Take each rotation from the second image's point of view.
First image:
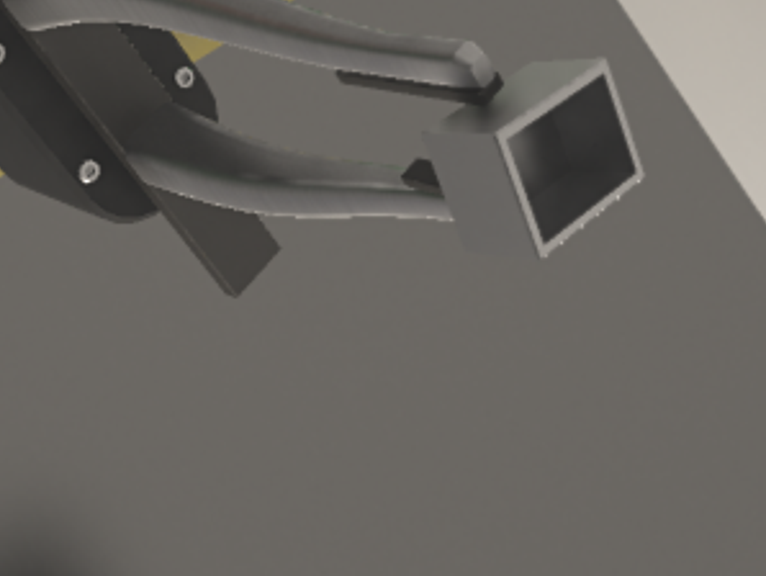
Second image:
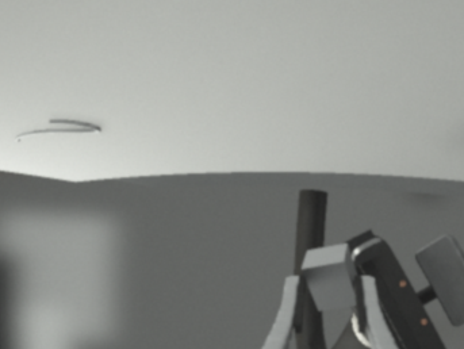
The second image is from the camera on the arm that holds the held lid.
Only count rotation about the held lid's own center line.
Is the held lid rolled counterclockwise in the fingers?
Yes
